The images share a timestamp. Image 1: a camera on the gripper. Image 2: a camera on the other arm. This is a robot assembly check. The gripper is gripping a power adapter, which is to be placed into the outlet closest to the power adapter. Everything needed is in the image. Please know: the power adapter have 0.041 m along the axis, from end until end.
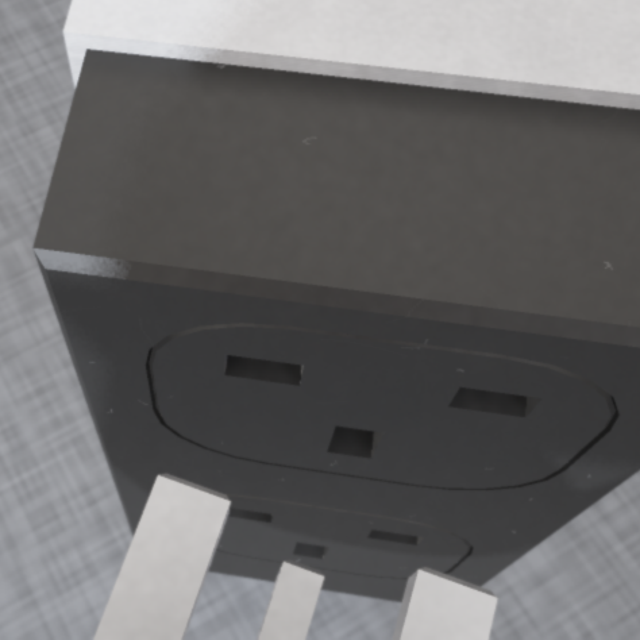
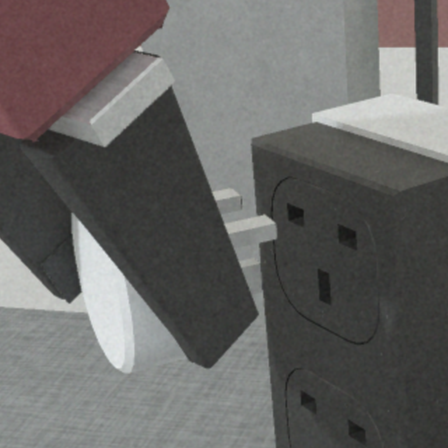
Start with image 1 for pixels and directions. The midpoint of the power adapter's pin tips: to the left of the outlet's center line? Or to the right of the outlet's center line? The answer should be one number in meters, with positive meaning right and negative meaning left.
-0.0039
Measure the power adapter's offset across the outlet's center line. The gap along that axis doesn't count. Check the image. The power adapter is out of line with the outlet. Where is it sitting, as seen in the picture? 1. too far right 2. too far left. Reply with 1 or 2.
2
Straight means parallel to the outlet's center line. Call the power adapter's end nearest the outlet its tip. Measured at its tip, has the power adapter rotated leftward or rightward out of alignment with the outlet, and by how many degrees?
Rightward, 11°
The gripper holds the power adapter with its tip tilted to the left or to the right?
The tip is tilted to the right.
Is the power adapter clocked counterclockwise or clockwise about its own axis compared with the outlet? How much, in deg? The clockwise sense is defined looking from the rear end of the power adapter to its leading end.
clockwise, 1°
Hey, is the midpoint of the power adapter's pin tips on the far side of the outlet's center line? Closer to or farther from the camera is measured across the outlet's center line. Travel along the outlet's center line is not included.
no
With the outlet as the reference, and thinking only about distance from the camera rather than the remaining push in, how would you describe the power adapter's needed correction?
Further from the camera
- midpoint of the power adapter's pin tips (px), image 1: x=309, y=556
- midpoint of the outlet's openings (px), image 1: x=363, y=420
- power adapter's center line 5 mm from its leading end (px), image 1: x=292, y=610
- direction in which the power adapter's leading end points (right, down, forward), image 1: [0.35, -0.85, 0.40]
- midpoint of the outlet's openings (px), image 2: x=322, y=260
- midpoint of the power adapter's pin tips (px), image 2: x=257, y=247
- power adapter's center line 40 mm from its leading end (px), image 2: x=102, y=283
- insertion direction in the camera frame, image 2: [0.80, -0.28, 0.53]
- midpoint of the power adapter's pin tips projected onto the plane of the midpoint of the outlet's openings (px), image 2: x=310, y=230
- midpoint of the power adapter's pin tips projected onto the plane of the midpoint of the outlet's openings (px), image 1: x=327, y=389
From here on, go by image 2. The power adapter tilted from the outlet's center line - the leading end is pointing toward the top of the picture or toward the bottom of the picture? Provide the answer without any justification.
down
